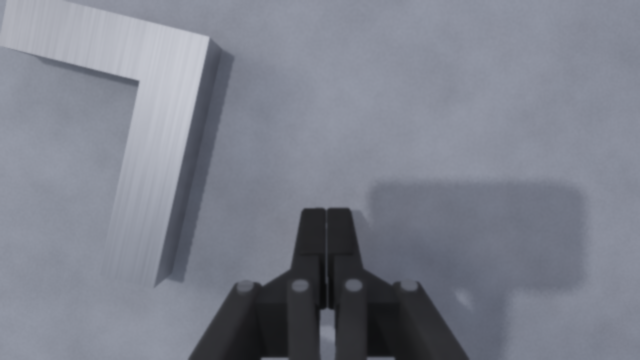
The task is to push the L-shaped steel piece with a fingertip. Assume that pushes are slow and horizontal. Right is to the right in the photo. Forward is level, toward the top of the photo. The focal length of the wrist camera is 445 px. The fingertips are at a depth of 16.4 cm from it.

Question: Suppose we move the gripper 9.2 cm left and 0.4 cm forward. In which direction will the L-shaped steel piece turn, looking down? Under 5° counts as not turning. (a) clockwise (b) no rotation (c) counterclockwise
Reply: a
